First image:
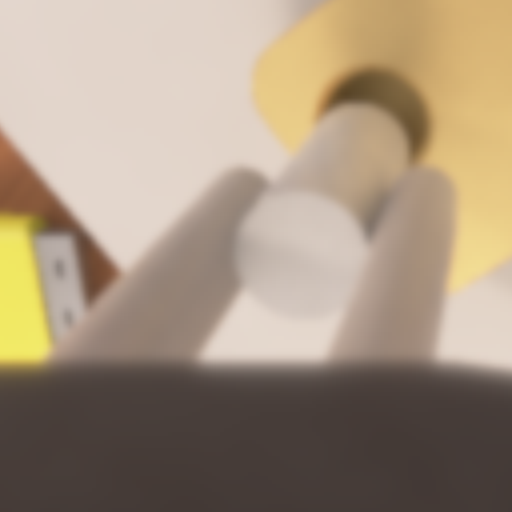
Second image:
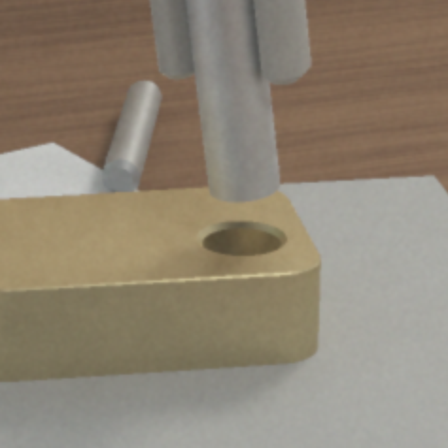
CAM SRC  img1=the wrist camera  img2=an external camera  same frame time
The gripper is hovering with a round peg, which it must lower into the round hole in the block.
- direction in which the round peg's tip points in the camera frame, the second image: [0.12, 0.92, 0.36]
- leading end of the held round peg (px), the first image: [359, 152]
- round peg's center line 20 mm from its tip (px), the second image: [235, 107]
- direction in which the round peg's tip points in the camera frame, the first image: [0.04, -0.32, 0.95]
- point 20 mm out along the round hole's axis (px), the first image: [347, 159]
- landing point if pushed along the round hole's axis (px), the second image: [244, 236]
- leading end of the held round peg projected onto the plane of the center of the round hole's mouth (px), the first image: [374, 132]
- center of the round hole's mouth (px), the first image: [374, 124]
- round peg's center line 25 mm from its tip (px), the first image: [337, 192]
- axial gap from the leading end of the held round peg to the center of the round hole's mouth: 12.0 mm
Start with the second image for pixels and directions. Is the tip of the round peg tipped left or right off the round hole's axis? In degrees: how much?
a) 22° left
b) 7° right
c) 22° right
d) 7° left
b
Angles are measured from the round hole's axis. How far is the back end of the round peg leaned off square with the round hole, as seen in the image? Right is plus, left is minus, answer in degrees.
-7°
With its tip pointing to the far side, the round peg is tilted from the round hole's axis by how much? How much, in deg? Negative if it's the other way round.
+1
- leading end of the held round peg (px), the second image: [244, 188]
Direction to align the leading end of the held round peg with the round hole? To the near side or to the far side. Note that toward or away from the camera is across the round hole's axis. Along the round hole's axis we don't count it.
near side
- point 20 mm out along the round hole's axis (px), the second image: [242, 157]
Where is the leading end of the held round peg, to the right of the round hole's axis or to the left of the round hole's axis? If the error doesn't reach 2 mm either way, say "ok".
ok
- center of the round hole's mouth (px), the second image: [241, 238]
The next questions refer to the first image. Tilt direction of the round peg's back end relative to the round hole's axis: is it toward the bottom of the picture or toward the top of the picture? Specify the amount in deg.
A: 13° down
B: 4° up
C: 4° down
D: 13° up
B
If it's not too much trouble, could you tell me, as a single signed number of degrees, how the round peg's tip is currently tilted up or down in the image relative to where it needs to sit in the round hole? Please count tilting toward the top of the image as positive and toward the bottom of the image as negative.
-4°
